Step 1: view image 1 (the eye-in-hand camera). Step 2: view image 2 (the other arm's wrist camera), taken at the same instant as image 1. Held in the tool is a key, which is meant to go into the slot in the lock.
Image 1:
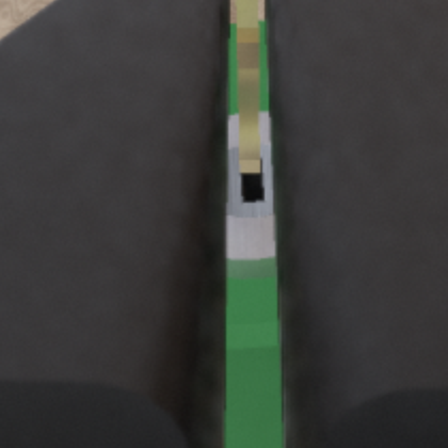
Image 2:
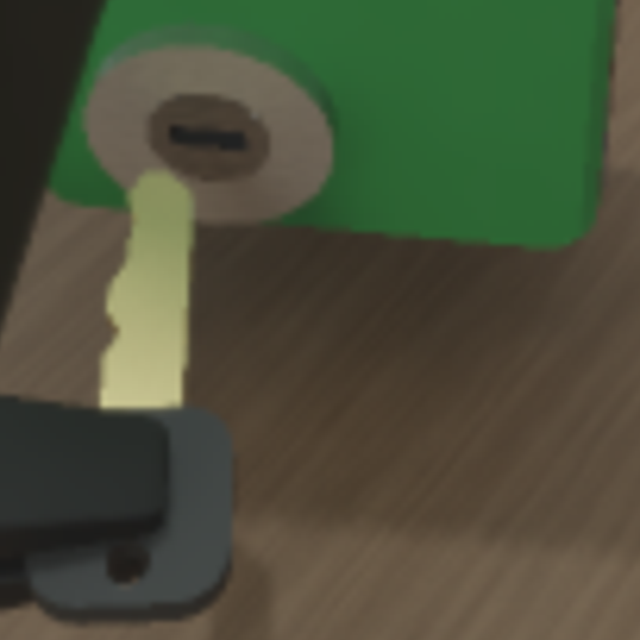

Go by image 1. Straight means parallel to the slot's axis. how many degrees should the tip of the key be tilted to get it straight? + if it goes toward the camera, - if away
-9°
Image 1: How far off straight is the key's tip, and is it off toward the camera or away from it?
9°, toward the camera
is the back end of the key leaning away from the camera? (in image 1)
yes
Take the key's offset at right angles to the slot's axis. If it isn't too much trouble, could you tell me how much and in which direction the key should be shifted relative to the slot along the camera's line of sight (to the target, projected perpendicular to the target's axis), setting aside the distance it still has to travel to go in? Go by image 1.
4.5 mm away from the camera
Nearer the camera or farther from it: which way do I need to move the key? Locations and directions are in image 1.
Farther from it.
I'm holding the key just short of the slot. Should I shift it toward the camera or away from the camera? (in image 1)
I should shift it away from the camera.
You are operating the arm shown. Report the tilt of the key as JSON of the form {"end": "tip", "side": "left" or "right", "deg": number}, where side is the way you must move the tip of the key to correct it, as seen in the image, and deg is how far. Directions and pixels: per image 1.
{"end": "tip", "side": "right", "deg": 6}
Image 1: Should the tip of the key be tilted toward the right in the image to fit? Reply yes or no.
yes
